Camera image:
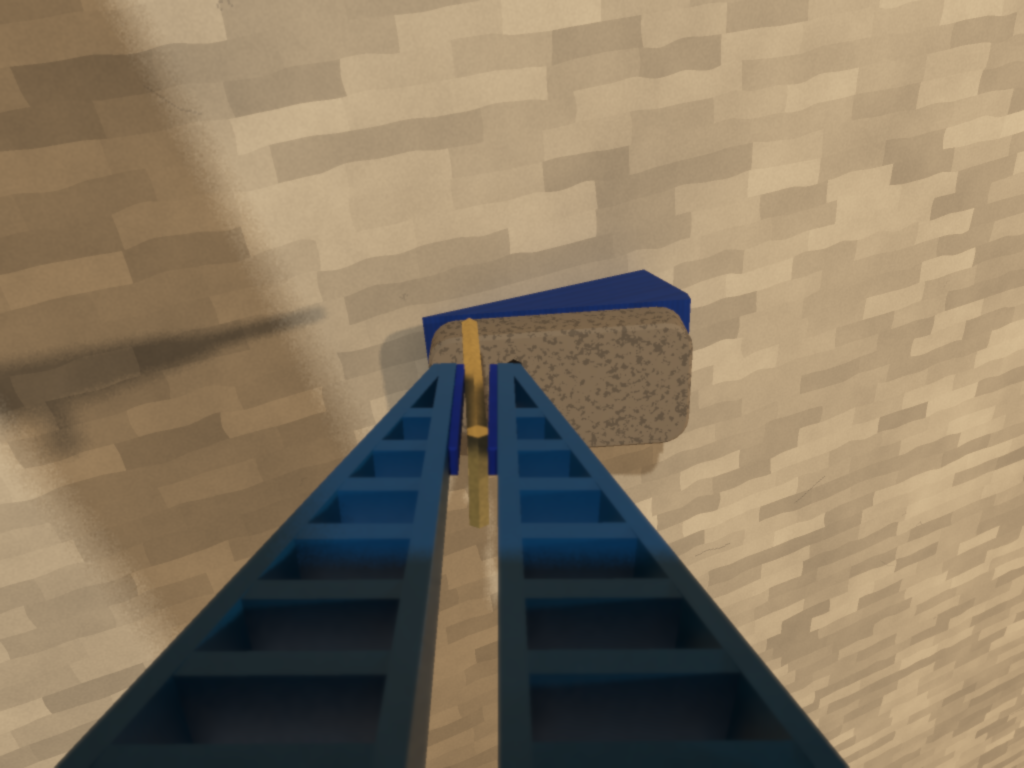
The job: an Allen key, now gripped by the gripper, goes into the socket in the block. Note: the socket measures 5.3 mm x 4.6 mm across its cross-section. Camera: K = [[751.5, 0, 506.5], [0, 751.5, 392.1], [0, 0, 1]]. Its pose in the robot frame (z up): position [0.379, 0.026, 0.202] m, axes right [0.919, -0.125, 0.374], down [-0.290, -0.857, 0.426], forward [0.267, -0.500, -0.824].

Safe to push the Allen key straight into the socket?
Not yet. Swing the Allen key's rear end 4° left, pivoting on its tip. Twist it 4° counterclockwise, as seen from its rear end. Shift the Allen key 12.1 mm right and 20.7 mm to the far side. Then guide it straight in.

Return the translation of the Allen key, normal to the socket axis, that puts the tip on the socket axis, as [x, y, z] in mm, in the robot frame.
[8.2, -22.2, 3.7]

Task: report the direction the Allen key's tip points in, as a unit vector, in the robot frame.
[0.31, -0.02, -0.95]

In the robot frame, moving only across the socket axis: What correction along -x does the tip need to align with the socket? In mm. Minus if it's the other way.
-8.2

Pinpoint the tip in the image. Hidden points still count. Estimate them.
(469, 325)

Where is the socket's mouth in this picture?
(513, 367)

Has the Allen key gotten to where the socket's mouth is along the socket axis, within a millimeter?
No

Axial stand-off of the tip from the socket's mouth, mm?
17.6 mm

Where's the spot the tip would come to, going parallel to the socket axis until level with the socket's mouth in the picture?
(471, 299)
